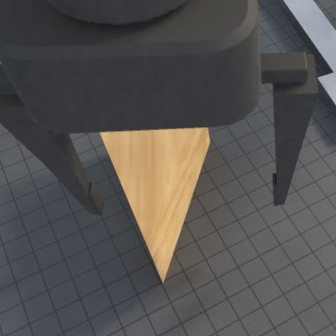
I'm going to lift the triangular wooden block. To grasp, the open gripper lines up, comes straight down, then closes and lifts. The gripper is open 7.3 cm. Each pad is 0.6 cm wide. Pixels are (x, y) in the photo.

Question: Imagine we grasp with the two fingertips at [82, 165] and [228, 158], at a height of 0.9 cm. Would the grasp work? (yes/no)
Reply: yes
